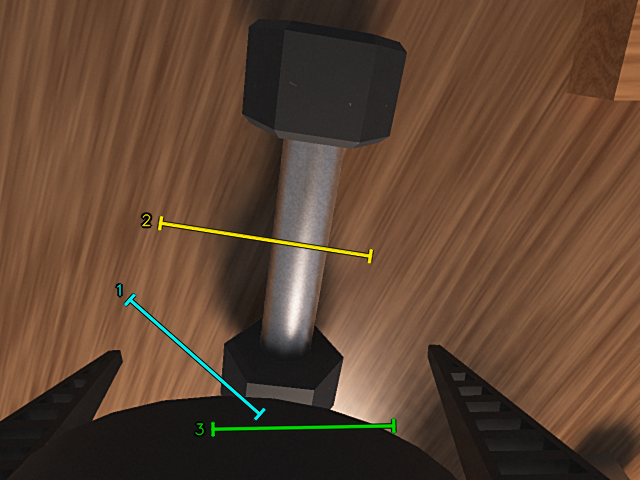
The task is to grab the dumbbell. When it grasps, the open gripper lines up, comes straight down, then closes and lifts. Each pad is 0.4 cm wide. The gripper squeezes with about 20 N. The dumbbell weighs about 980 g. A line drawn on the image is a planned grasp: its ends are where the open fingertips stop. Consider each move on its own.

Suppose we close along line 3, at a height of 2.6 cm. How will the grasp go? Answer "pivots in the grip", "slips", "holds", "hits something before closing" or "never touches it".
never touches it

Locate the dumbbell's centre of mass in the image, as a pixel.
[298, 249]

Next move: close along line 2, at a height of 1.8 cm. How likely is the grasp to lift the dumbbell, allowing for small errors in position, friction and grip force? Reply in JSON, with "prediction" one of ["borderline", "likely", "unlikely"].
{"prediction": "likely"}
